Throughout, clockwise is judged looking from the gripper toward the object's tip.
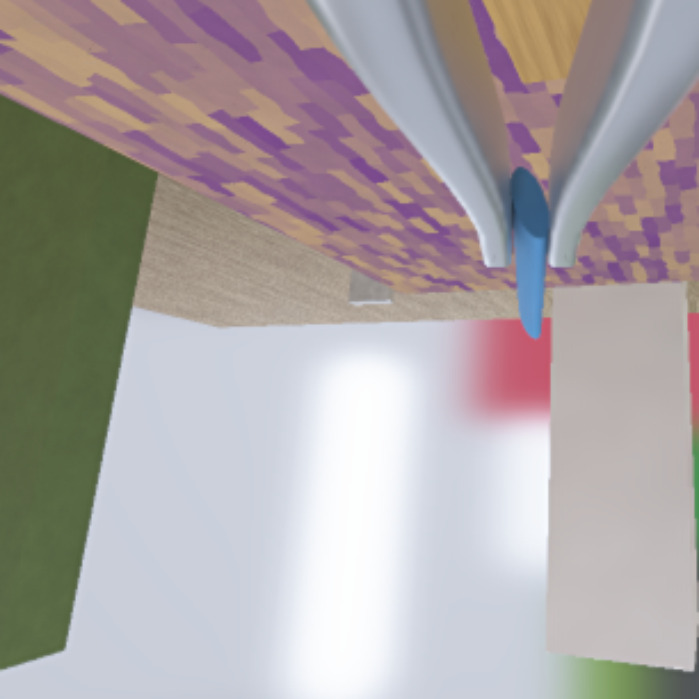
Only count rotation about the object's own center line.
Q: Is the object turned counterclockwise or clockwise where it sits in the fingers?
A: counterclockwise
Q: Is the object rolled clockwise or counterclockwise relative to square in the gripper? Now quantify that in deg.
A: counterclockwise, 17°
